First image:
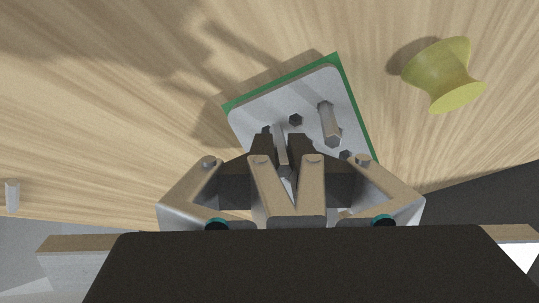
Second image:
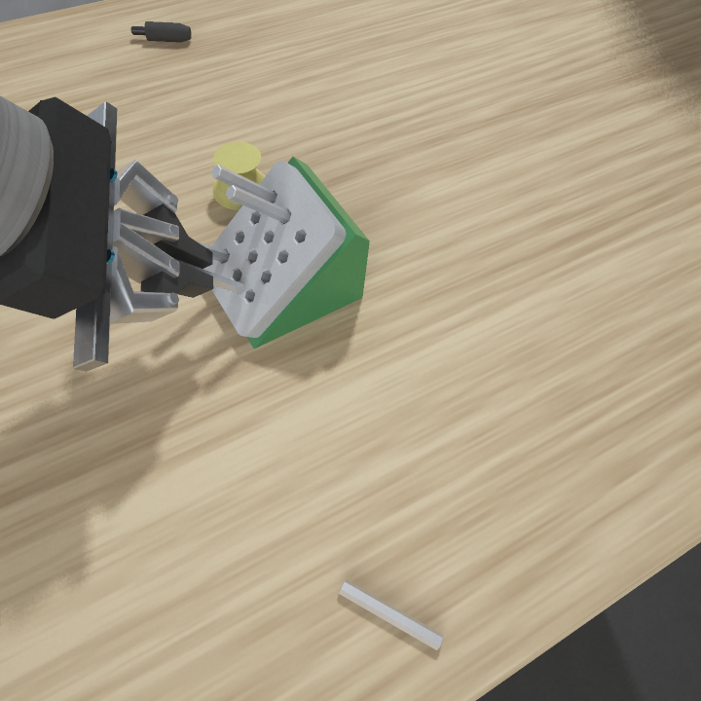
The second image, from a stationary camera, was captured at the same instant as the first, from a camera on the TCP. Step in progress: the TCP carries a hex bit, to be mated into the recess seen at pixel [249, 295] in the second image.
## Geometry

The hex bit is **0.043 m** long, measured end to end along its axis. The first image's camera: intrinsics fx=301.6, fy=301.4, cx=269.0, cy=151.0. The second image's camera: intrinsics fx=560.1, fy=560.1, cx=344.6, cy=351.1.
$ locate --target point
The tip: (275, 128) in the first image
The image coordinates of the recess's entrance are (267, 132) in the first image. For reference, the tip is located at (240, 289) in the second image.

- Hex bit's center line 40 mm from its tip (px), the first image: (283, 167)
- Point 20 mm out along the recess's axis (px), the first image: (263, 151)
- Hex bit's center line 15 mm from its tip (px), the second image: (216, 280)
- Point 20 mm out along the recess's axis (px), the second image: (218, 288)
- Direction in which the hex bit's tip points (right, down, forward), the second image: [0.62, 0.19, 0.76]
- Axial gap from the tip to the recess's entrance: 2 mm
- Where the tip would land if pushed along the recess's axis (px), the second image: (243, 289)
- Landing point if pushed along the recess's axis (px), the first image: (276, 127)

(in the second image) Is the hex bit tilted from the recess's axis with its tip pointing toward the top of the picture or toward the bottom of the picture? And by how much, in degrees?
Down, 5 degrees

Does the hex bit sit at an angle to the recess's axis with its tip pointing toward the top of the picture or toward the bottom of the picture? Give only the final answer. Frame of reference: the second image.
Down

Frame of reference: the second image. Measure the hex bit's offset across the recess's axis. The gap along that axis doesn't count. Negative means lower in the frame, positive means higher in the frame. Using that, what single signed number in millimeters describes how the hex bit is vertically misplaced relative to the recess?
+2 mm

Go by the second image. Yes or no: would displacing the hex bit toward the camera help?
Yes

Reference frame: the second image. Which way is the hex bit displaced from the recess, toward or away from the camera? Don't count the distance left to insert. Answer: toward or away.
away

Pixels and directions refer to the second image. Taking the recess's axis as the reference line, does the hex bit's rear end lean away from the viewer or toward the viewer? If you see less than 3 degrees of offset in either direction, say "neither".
Away

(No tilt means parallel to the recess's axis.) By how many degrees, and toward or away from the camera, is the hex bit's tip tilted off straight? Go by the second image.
7 degrees, toward the camera.

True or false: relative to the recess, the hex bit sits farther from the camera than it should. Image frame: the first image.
False

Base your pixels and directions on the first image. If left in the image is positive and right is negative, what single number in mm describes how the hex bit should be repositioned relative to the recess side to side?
+3 mm
